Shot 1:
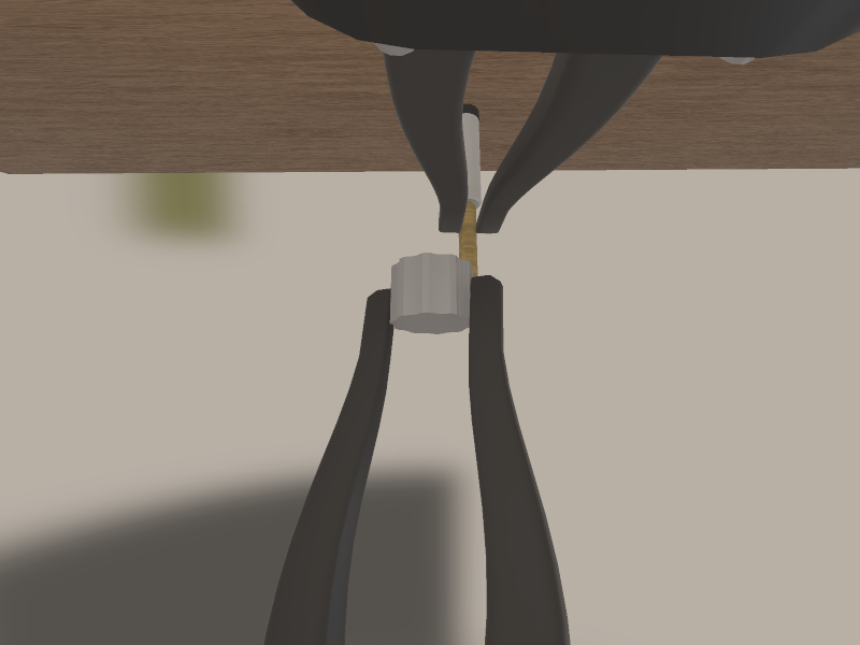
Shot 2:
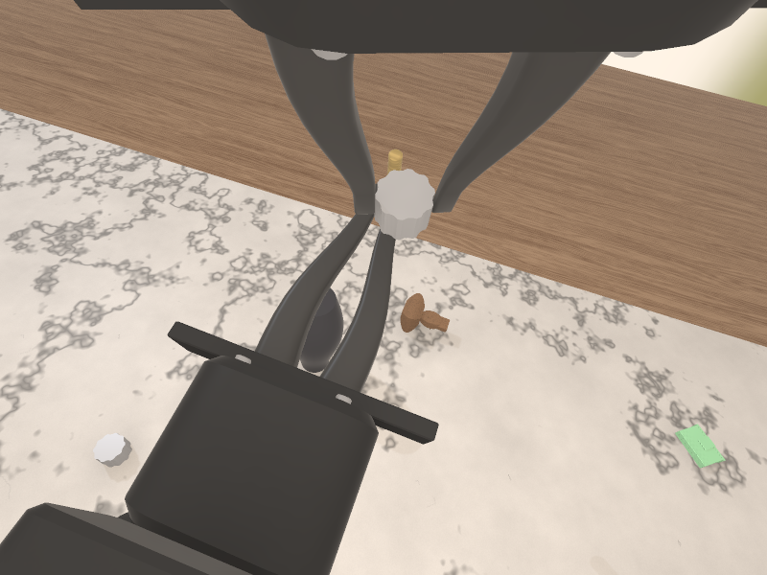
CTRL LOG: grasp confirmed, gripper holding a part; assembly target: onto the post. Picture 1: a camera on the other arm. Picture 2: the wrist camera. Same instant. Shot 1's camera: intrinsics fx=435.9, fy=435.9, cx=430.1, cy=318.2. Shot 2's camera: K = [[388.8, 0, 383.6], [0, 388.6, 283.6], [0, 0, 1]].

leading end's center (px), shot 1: (432, 269)
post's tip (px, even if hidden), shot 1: (469, 298)
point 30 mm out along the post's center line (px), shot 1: (471, 395)
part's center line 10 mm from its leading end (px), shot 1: (432, 307)
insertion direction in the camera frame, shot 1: [0.00, -0.96, 0.27]
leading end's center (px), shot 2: (402, 215)
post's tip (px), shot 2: (395, 153)
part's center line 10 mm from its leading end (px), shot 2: (404, 200)
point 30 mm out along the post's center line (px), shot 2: (401, 93)
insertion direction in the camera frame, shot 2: [-0.03, 0.35, 0.94]
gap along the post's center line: 1.1 mm
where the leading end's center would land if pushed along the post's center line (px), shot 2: (401, 217)
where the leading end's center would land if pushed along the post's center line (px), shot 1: (432, 265)
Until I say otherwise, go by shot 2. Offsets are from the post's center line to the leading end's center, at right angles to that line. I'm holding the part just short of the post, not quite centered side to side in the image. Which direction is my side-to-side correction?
Leftward.
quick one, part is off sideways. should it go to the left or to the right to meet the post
to the left
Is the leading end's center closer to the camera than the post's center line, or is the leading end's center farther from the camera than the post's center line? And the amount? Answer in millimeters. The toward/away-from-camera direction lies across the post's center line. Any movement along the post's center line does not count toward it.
28.8 mm closer
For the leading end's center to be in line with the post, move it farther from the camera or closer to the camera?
farther
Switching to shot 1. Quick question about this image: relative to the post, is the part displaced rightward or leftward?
It's displaced leftward.
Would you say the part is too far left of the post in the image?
Yes
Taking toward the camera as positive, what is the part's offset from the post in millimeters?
27.5 mm
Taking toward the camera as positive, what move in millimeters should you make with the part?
-27.5 mm
